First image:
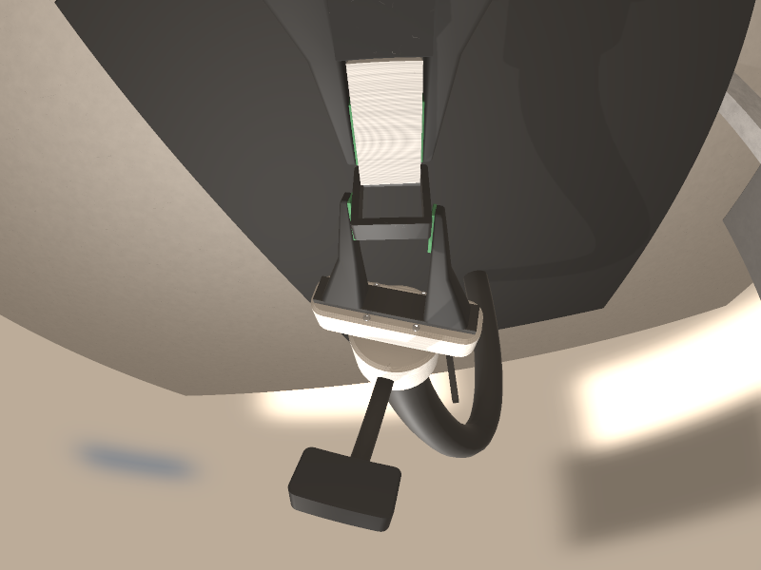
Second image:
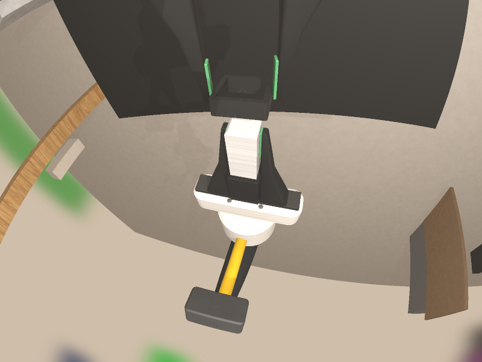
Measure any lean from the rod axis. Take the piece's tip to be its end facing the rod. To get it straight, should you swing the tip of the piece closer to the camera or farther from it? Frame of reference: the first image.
farther
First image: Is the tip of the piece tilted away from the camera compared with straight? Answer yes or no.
no
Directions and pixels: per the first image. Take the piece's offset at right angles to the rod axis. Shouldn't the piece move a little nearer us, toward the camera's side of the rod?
Yes
